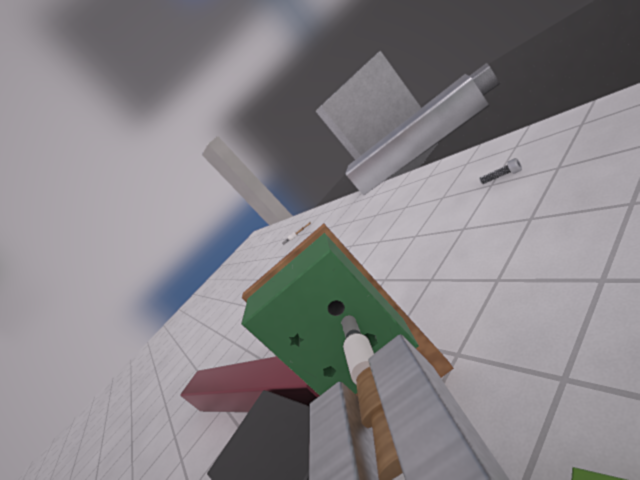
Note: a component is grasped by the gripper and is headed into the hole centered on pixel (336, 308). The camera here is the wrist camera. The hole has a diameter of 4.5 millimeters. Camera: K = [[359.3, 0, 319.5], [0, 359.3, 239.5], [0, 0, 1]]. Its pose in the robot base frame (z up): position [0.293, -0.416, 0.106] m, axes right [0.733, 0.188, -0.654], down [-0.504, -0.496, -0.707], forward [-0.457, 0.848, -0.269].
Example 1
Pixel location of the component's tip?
(348, 321)
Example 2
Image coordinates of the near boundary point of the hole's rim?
(334, 300)
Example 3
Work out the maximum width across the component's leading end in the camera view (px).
15 px
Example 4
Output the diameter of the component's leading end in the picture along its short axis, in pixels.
13 px
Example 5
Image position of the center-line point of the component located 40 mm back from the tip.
(386, 437)
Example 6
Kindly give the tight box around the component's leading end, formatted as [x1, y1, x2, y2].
[341, 315, 355, 328]
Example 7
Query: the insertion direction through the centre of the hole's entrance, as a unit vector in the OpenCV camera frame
[-0.07, -0.29, 0.95]
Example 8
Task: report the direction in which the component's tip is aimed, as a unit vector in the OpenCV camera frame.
[-0.08, -0.26, 0.96]
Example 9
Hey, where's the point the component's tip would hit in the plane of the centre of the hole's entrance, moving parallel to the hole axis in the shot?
(348, 319)
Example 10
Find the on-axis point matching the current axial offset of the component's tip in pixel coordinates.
(336, 310)
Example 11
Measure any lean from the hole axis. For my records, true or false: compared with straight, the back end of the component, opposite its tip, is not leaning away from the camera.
True
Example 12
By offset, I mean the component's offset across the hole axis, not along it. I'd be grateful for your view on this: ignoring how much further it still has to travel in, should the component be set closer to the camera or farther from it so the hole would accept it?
closer
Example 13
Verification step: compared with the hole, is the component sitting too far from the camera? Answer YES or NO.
YES
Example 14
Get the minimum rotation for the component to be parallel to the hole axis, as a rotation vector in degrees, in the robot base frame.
[1, 0, -2]
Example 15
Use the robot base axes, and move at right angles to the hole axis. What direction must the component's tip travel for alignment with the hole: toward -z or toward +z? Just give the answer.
+z
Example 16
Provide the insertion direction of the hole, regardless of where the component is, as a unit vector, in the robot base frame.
[-0.34, 0.94, 0.00]
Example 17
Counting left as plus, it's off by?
-2.4 mm
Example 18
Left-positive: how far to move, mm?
2.4 mm
